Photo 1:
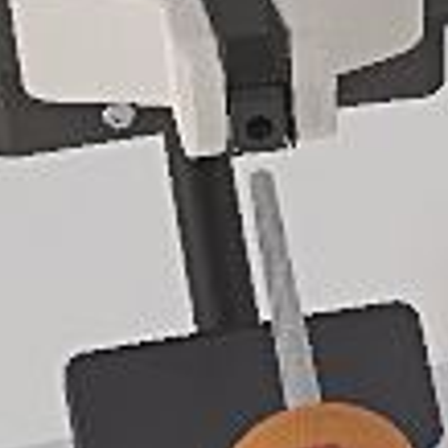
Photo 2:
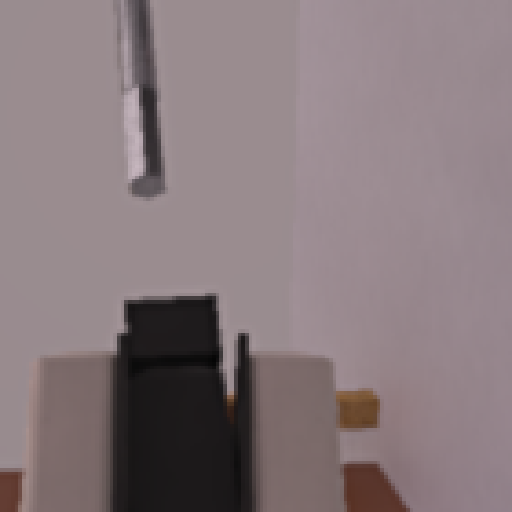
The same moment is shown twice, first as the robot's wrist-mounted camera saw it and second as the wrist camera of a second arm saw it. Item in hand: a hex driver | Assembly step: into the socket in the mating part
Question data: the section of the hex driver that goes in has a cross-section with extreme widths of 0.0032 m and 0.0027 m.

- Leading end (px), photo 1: (260, 179)
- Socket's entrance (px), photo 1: (259, 128)
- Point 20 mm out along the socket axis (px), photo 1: (275, 200)
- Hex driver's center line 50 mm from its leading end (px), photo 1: (305, 410)
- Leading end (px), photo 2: (147, 188)
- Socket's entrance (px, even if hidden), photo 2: (170, 324)
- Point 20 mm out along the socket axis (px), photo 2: (155, 121)
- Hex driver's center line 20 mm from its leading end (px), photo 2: (134, 19)
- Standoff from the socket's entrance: 12 mm
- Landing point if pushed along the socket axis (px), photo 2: (156, 315)
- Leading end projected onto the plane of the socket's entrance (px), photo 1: (252, 137)
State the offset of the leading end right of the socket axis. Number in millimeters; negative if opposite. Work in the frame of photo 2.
-1
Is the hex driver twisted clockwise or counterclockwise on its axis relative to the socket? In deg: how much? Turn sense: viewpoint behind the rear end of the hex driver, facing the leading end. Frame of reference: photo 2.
Hard to tell from this view: somewhere between 32° clockwise and 4° counterclockwise. A closer look or another angle would help.
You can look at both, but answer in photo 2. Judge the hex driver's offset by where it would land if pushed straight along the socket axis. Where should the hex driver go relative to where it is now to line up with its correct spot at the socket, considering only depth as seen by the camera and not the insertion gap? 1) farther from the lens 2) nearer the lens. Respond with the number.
1
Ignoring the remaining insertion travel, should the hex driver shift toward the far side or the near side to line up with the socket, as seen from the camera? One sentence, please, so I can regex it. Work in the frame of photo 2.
It should shift toward the far side.
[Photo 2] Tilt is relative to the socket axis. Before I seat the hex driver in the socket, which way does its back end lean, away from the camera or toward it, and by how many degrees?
Away from the camera, by 2 degrees.
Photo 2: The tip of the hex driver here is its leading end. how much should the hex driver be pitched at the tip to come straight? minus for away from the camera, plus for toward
-2°
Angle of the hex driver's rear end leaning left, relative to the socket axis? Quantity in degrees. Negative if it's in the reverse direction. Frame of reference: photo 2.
1
